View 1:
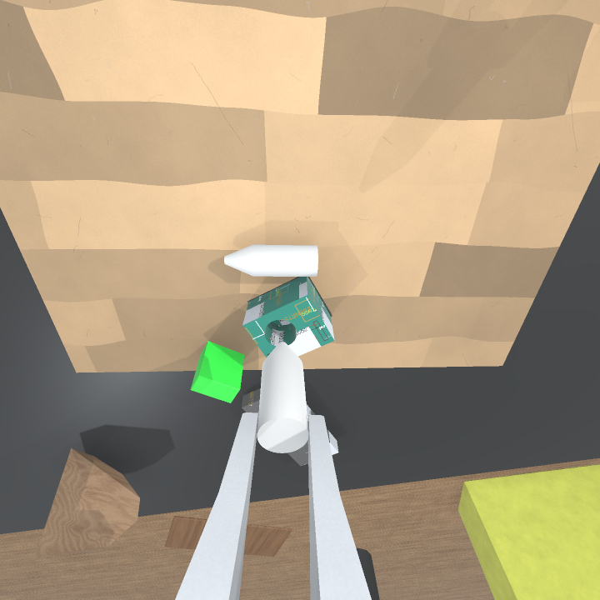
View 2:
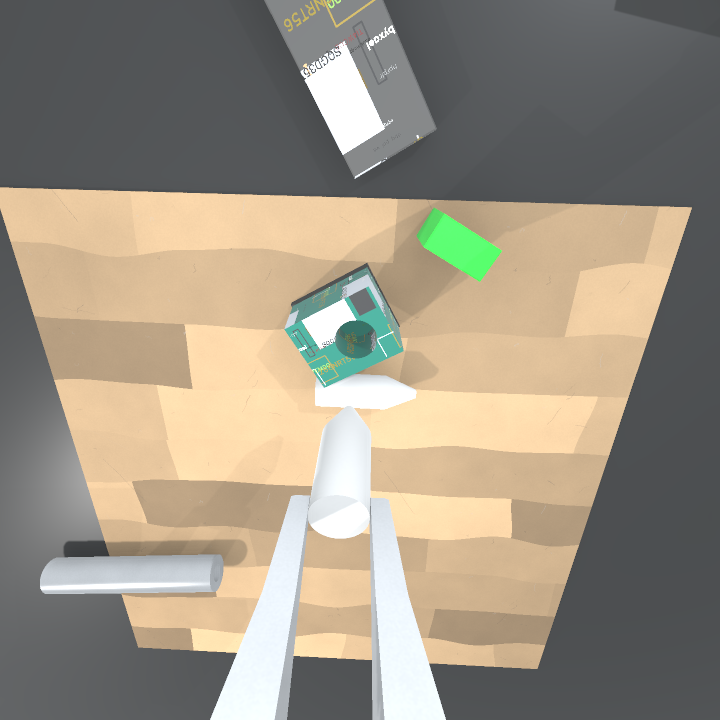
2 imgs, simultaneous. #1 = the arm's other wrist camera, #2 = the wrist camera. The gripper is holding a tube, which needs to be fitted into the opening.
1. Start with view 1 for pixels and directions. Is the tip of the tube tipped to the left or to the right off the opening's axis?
left
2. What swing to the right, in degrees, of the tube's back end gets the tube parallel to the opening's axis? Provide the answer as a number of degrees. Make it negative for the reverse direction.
-2.4
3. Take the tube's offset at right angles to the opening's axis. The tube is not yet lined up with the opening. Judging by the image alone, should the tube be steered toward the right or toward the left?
Toward the left
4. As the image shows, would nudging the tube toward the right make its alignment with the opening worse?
Yes
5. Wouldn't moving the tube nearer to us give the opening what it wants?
No
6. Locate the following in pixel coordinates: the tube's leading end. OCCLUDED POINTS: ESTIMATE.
[282, 345]
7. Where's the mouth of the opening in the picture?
[280, 333]
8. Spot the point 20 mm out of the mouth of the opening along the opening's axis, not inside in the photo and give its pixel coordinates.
[279, 353]
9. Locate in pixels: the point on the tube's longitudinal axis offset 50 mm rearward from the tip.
[283, 424]
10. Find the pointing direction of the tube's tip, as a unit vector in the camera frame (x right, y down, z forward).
[-0.05, -0.48, 0.87]
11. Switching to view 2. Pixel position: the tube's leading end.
[349, 410]
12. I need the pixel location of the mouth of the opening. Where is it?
[356, 339]
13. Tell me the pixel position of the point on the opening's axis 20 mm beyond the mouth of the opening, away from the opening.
[356, 360]
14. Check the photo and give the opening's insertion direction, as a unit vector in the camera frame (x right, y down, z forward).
[-0.01, -0.48, 0.88]
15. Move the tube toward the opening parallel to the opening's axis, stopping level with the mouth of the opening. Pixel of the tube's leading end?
[350, 369]
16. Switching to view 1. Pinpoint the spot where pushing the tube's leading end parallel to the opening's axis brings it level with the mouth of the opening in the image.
[284, 311]
